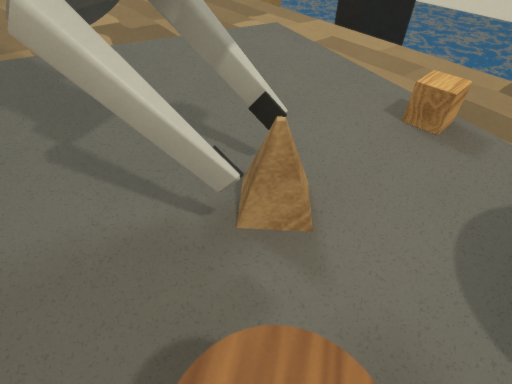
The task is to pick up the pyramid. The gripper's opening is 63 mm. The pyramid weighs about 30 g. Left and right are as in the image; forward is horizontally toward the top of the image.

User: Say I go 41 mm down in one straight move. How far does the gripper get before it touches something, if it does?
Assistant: About 34 mm
